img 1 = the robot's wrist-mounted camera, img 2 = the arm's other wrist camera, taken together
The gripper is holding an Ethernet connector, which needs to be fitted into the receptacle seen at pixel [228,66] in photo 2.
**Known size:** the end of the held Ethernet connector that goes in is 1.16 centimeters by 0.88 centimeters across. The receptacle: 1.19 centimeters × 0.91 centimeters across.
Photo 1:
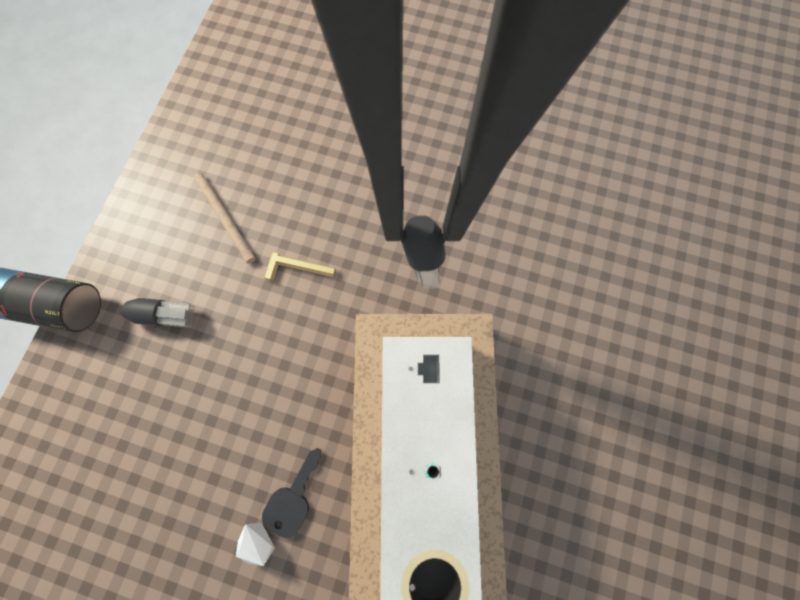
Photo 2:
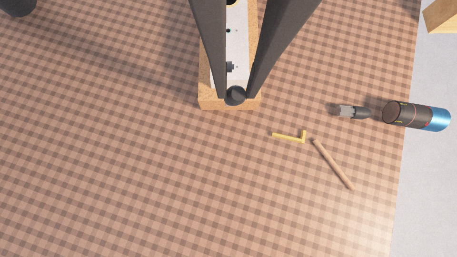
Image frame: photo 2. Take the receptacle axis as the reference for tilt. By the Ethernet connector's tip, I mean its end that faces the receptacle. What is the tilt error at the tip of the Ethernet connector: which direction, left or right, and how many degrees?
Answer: Left, 11°
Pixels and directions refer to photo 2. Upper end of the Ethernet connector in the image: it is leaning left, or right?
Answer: right
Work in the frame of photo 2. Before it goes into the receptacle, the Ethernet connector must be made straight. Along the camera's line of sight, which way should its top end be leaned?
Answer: Away from the camera
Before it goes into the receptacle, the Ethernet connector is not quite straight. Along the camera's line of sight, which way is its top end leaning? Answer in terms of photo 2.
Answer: Toward the camera
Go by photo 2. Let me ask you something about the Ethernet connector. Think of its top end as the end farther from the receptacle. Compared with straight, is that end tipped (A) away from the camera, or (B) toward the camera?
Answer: B
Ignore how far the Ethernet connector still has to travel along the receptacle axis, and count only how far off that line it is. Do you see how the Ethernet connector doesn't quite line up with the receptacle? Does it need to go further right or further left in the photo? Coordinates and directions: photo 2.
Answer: It needs to go further left.
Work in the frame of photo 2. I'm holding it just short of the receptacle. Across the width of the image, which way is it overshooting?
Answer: To the right.
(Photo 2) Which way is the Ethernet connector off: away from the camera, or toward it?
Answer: toward
